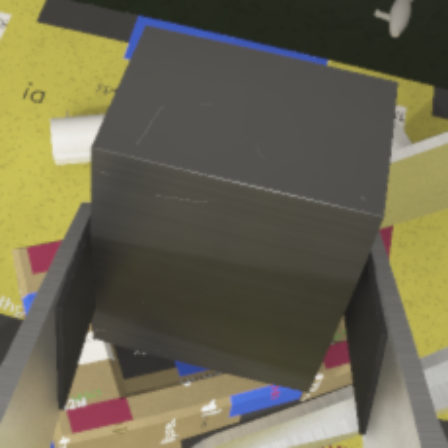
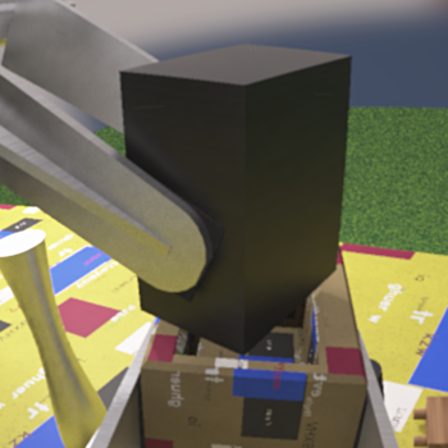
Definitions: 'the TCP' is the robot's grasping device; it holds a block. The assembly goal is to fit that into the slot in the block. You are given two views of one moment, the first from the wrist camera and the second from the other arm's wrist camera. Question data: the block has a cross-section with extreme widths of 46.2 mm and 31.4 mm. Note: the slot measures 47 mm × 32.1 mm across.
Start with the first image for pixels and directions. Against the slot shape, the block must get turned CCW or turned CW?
CCW
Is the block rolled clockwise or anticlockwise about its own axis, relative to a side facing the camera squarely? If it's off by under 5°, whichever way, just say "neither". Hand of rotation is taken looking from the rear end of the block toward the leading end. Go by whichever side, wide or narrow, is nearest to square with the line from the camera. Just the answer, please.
neither
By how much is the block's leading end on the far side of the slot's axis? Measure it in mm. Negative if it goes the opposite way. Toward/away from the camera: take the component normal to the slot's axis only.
-2.9
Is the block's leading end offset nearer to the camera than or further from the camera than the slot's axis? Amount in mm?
2.9 mm nearer
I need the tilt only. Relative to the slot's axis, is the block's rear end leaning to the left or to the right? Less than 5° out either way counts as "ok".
ok
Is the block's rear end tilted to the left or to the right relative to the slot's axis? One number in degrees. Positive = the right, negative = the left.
2
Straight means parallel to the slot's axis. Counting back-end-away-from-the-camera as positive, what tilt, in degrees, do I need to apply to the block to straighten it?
2 degrees
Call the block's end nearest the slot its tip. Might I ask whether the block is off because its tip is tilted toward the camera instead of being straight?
No
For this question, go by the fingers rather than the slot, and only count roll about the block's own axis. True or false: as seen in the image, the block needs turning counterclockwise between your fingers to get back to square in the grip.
True
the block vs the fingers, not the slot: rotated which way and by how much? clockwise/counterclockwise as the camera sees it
clockwise, 9°
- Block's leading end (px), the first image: (216, 306)
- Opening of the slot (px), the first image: (211, 302)
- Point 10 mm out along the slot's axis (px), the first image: (215, 276)
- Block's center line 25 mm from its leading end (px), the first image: (230, 237)
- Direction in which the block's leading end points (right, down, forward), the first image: [-0.06, 0.70, 0.71]
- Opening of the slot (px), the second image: (255, 301)
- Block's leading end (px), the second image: (244, 289)
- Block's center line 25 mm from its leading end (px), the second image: (244, 202)
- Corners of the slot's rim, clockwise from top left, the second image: (205, 256), (311, 263), (320, 359), (182, 349)
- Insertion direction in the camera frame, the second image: [-0.02, 0.88, 0.47]
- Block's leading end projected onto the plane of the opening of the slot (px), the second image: (243, 300)
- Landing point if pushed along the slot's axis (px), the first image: (215, 314)
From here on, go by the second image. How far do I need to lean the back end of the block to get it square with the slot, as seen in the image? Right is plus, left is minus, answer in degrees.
2°
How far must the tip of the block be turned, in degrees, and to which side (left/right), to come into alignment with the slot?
2 degrees, left
